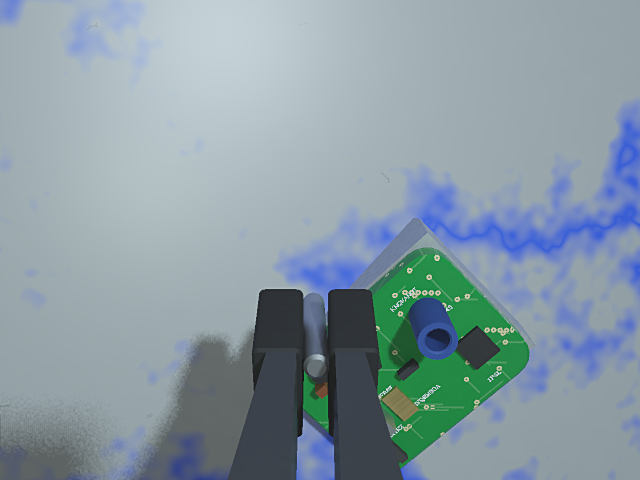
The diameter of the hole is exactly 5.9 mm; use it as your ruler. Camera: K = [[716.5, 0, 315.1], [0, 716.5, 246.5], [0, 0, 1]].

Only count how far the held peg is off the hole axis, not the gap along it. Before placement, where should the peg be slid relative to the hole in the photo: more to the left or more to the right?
It should be slid more to the right.
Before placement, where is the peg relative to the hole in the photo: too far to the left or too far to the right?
It's too far to the left.
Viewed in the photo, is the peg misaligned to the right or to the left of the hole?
Left
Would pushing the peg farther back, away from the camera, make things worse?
No
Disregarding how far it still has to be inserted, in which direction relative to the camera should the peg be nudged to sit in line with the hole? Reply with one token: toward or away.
away
